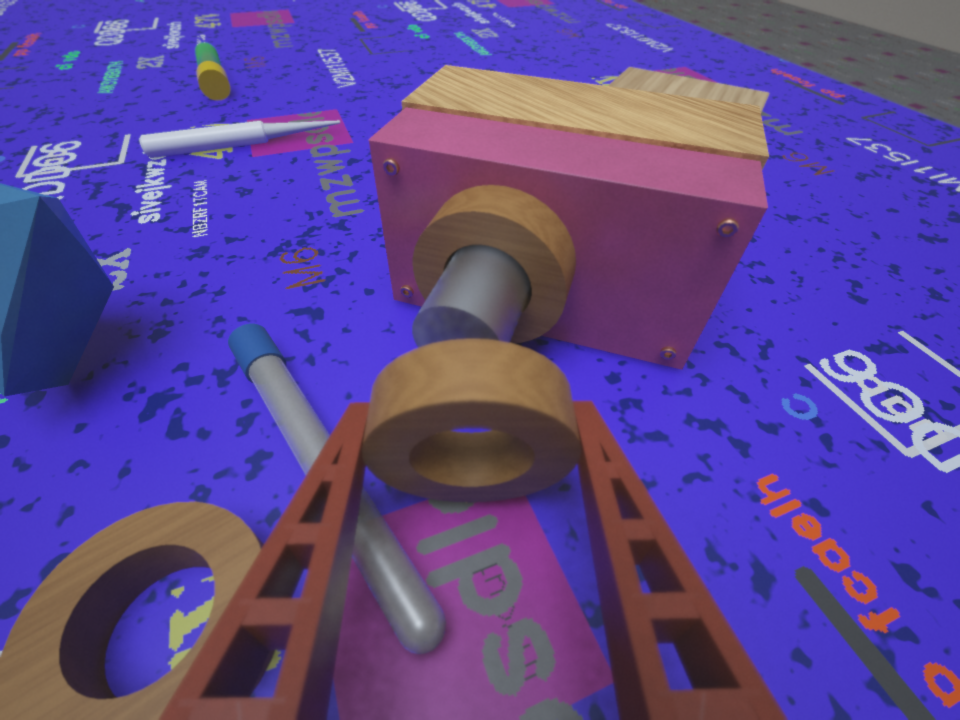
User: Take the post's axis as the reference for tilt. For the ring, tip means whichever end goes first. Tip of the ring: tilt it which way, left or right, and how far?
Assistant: 19.4° to the right
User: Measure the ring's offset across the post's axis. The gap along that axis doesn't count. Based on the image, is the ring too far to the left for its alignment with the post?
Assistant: No
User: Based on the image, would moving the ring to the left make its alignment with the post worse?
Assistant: No
